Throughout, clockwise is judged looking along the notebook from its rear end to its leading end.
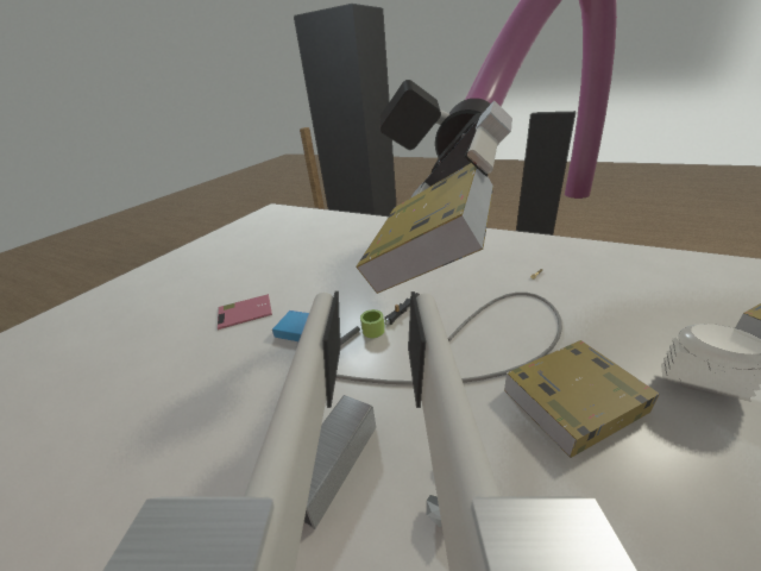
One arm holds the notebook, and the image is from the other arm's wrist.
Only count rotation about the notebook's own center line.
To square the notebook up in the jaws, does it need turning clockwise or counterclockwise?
Clockwise
